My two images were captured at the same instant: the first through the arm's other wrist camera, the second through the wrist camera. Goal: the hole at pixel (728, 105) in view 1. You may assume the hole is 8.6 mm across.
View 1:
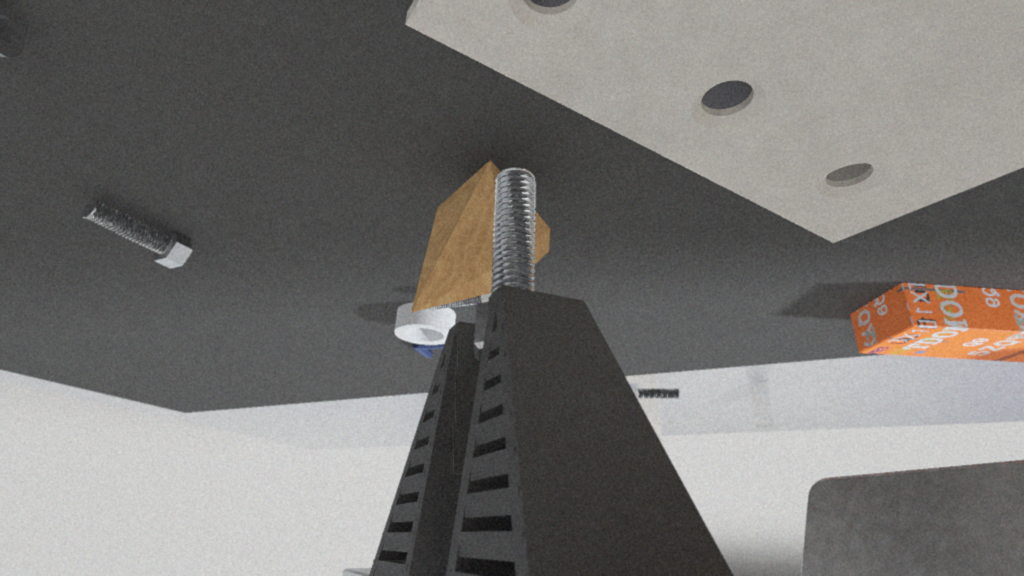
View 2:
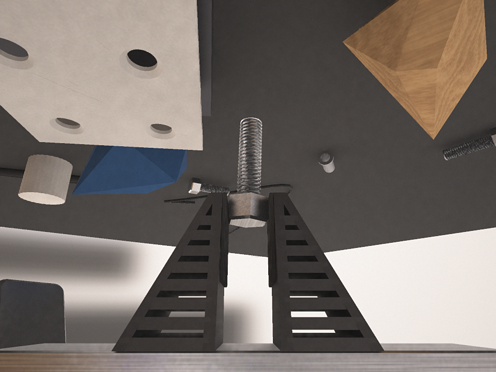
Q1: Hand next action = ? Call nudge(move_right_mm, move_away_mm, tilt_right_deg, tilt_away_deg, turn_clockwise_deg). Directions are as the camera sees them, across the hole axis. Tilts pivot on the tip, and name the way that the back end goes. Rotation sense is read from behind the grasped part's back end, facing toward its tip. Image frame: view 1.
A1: nudge(38.7, -10.8, -1, 2, 0)
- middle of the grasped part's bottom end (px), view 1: (515, 178)
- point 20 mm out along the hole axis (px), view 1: (743, 205)
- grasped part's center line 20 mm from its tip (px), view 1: (513, 267)
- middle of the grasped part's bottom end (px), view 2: (251, 122)
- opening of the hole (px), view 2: (141, 64)
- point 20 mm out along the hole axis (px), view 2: (132, 124)
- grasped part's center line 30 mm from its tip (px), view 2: (248, 202)
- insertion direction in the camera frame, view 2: [0.00, -0.94, 0.35]
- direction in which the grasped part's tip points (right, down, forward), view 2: [0.04, -0.94, 0.35]
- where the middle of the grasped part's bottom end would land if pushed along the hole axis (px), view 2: (251, 113)
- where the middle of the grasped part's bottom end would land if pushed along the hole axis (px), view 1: (516, 162)
